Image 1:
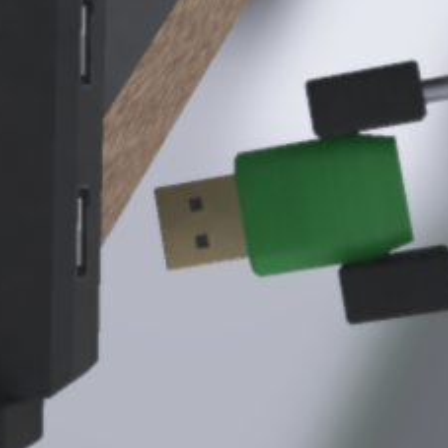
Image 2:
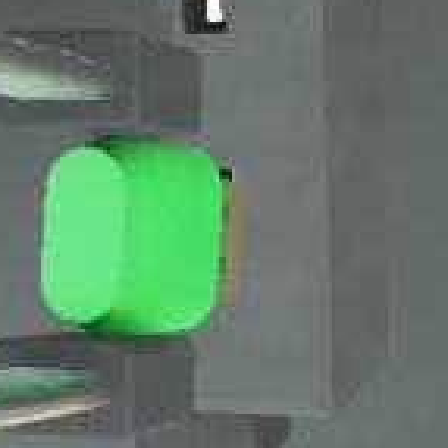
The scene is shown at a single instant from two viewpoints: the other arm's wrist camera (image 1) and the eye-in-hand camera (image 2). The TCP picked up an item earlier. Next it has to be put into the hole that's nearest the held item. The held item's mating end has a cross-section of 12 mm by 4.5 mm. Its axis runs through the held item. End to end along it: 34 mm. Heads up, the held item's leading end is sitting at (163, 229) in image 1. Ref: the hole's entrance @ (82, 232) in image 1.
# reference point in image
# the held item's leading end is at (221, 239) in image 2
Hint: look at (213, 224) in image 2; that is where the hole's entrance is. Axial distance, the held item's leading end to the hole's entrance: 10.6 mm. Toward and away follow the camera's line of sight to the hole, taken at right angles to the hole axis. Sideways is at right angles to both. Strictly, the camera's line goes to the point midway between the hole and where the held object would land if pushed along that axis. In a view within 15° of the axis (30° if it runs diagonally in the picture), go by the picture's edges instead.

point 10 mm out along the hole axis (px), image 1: (152, 234)
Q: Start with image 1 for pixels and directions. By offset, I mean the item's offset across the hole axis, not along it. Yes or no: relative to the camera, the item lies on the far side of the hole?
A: Yes
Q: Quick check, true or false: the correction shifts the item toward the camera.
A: True
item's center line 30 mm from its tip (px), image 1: (372, 193)
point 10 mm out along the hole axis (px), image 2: (180, 241)
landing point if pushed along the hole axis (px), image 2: (253, 221)
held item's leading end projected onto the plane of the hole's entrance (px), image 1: (91, 226)
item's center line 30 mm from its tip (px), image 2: (104, 235)
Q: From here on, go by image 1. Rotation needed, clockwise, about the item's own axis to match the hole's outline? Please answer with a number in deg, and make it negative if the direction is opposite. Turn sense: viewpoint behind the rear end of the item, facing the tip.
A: -2
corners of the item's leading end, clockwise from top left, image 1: (153, 187), (159, 188), (173, 269), (166, 271)
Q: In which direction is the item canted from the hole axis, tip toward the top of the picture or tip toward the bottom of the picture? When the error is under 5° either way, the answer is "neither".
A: down
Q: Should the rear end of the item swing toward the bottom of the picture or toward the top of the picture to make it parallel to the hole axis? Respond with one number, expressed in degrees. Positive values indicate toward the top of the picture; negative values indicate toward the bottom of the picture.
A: -11
